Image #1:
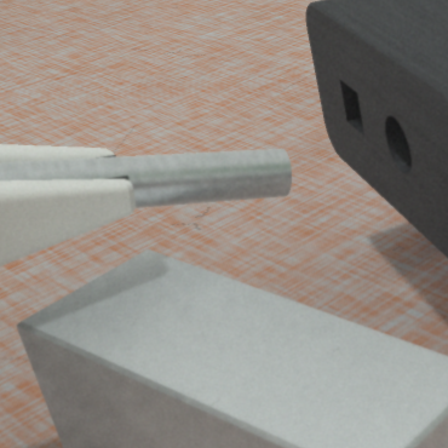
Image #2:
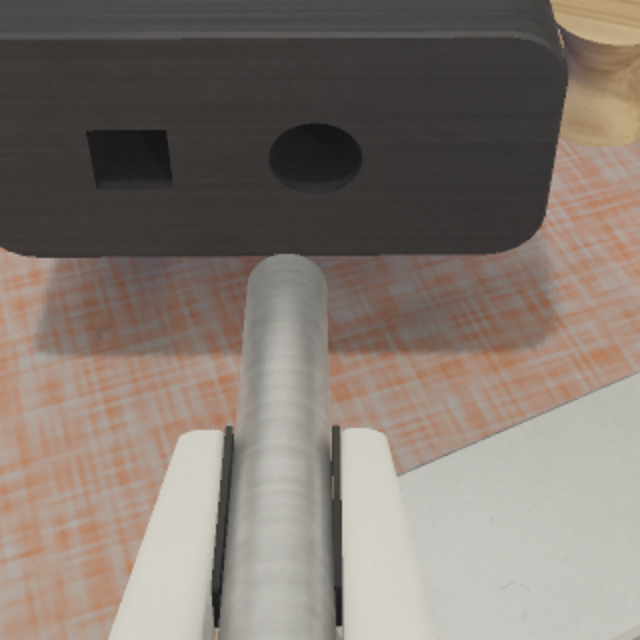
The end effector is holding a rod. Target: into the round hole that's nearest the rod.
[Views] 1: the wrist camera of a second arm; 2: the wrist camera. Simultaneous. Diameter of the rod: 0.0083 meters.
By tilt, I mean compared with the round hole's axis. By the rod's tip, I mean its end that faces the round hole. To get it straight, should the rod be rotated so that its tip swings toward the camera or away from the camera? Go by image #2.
Toward the camera

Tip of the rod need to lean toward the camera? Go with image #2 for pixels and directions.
Yes

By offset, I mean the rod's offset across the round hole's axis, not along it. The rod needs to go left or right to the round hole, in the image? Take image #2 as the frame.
Right

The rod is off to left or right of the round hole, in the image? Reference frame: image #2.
Left
